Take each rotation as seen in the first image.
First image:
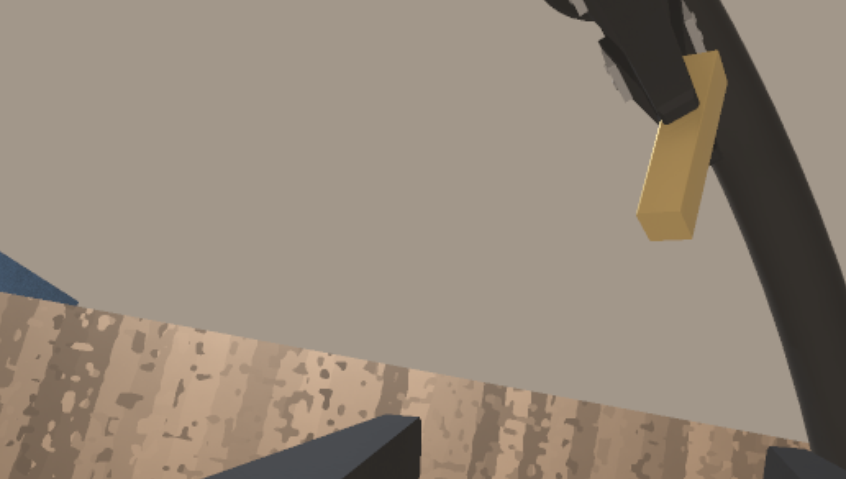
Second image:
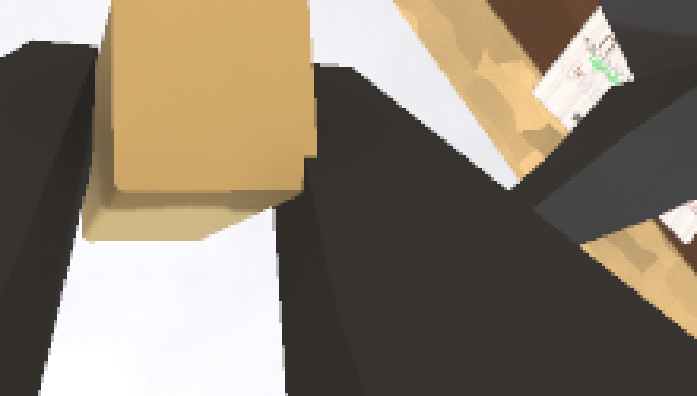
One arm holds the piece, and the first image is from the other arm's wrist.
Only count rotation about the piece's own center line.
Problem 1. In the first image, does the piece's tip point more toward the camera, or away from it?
Toward
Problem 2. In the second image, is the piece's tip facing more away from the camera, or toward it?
Away
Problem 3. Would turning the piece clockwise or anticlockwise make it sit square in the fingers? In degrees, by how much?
6.1 degrees anticlockwise
